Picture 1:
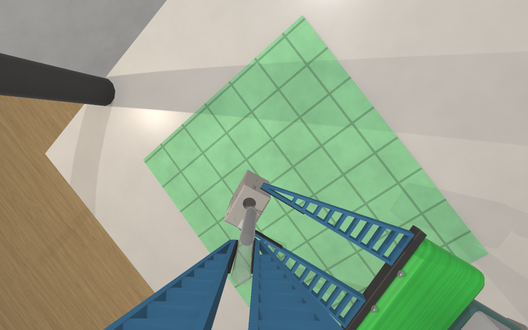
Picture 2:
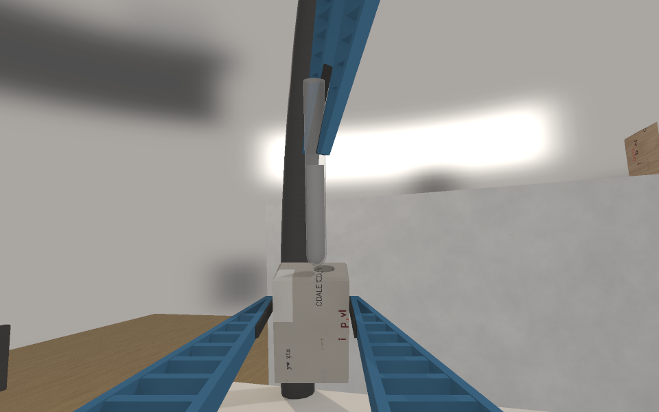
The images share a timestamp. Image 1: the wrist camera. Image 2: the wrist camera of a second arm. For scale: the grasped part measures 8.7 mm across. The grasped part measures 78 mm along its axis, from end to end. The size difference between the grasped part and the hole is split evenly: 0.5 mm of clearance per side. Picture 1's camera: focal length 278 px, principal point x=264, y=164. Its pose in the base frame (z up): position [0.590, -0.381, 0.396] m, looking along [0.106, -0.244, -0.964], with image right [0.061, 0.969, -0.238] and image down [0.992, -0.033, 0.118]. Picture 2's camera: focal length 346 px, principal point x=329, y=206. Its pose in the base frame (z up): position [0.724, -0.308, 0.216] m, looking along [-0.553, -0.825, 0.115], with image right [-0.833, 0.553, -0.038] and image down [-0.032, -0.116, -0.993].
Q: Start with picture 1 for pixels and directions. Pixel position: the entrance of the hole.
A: x=249, y=203
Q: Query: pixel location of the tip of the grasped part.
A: x=251, y=211
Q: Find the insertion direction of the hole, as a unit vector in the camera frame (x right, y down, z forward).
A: [-0.01, -0.22, 0.98]
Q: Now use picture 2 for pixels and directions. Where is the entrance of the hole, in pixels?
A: x=324, y=268
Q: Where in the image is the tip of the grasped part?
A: x=316, y=265
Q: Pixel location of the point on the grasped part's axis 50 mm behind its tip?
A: x=315, y=149
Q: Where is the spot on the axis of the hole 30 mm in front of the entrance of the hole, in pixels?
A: x=323, y=202
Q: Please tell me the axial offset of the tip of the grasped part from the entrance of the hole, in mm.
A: 3 mm
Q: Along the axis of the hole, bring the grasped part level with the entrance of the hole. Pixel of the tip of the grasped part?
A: x=316, y=271
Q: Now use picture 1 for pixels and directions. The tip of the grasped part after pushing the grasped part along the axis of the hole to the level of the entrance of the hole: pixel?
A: x=251, y=209
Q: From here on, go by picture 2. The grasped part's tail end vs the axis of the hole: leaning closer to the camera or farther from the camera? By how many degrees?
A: Farther, 1.1°
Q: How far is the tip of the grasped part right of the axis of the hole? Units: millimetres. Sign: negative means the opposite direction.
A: -3
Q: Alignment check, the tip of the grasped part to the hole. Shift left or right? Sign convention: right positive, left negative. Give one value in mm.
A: 3
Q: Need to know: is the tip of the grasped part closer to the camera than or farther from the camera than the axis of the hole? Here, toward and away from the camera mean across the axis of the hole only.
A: Closer
